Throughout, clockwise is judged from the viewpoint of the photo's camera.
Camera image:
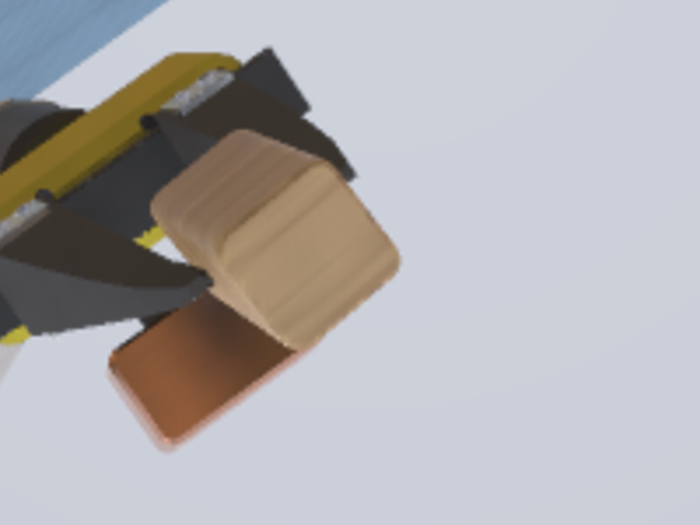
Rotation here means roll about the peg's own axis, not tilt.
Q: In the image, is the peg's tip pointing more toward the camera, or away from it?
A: toward
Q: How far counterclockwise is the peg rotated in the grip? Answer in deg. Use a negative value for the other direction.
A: +4
